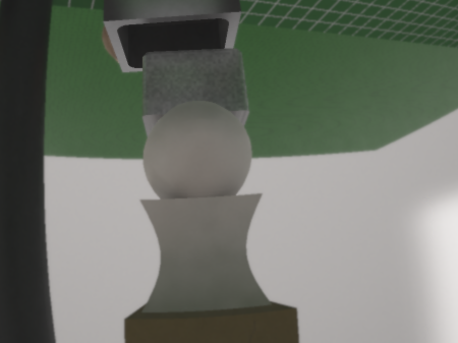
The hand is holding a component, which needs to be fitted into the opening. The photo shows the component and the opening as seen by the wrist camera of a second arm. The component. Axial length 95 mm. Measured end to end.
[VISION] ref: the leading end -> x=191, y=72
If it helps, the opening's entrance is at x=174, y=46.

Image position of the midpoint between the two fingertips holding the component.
x=199, y=318

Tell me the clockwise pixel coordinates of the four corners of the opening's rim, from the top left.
x=115, y=25, x=230, y=17, x=222, y=62, x=129, y=68

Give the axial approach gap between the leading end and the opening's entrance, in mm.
7.4 mm

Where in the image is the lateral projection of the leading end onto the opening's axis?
x=176, y=70

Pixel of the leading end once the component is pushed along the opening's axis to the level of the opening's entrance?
x=189, y=48

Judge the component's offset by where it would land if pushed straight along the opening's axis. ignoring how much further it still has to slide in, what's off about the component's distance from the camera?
it's too far

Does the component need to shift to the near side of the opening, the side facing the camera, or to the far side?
near

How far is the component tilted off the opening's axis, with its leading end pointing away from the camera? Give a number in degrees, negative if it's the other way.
6

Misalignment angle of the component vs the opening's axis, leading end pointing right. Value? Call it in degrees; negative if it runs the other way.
1
